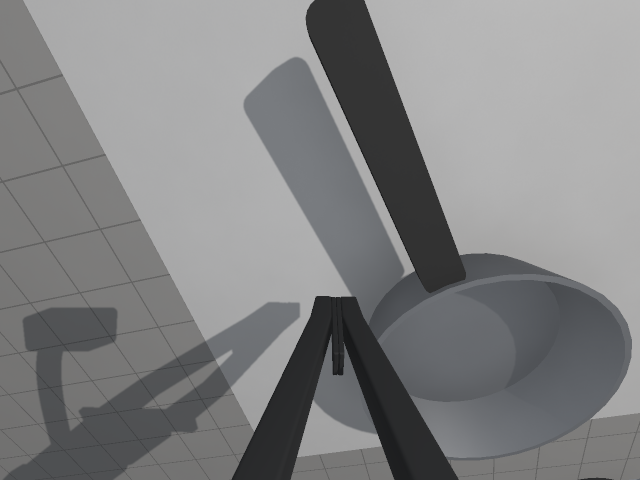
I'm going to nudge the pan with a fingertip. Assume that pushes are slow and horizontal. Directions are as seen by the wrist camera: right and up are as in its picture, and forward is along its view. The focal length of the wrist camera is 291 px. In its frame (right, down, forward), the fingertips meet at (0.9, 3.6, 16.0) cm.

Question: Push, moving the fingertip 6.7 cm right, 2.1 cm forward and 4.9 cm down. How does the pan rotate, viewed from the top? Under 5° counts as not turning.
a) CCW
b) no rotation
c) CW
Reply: a

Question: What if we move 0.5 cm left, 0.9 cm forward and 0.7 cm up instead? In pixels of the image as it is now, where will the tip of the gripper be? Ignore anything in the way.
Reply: (326, 290)

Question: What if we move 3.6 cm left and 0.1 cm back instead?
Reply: (269, 306)
